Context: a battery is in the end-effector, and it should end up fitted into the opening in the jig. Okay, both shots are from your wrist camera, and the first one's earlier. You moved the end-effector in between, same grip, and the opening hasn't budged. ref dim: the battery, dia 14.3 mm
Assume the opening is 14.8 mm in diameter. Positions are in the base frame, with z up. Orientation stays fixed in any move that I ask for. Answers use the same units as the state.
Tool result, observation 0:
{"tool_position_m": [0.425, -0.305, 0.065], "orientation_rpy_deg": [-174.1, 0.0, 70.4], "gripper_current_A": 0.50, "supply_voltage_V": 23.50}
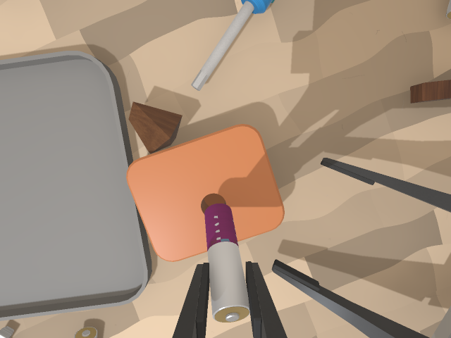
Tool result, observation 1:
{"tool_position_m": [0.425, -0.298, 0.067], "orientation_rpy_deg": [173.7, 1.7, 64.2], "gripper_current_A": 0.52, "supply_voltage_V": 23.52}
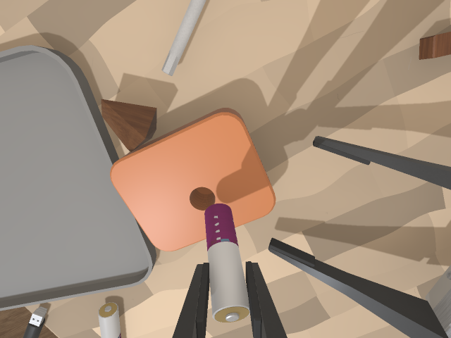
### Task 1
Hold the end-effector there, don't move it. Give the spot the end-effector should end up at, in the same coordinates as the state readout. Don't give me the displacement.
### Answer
[0.425, -0.298, 0.067]

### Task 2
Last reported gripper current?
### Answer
0.52 A

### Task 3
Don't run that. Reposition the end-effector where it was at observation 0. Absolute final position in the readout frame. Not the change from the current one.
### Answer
[0.425, -0.305, 0.065]
